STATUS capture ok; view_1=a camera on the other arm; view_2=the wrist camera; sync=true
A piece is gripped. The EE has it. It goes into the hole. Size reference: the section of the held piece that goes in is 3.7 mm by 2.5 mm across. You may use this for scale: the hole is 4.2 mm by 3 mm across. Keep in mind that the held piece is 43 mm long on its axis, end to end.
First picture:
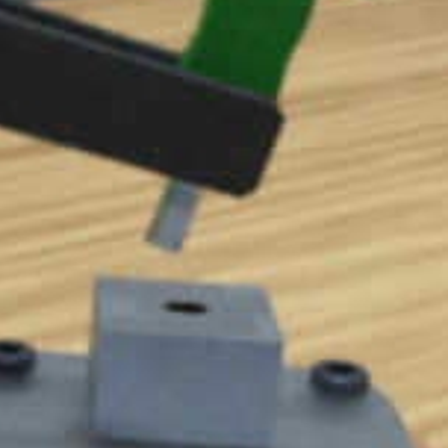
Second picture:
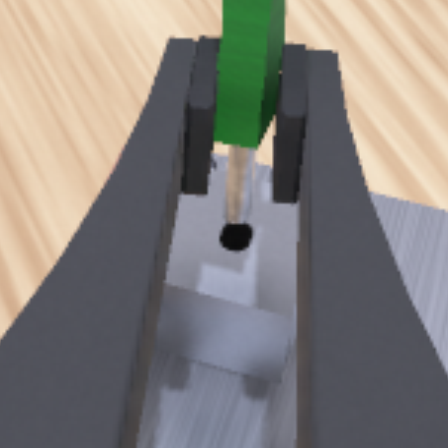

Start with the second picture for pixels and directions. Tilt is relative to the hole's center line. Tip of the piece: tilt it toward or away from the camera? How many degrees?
Away, 17°
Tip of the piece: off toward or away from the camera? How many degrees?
Toward, 17°
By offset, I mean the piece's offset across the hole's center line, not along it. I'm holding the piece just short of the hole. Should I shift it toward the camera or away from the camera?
I should shift it away from the camera.
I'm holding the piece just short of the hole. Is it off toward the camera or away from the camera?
It's off toward the camera.
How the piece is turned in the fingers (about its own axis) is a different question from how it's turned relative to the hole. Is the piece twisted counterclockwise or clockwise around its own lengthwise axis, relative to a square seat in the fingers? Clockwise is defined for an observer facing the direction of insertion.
clockwise
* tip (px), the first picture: (161, 246)
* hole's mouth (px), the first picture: (185, 307)
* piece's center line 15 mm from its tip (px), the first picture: (219, 101)
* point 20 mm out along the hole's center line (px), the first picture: (205, 108)
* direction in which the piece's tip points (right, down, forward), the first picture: [-0.32, 0.91, 0.26]
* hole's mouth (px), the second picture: (236, 235)
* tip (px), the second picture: (237, 215)
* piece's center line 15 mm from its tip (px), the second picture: (249, 76)
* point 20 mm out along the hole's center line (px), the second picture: (253, 91)
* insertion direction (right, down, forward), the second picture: [-0.03, 0.74, 0.68]
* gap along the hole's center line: 6 mm
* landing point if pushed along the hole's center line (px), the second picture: (232, 256)
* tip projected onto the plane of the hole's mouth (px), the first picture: (156, 307)
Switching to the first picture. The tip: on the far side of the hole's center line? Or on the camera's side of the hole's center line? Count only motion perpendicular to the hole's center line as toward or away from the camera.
camera's side
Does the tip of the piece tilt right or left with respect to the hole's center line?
left
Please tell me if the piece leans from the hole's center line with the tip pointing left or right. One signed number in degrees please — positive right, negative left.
-16
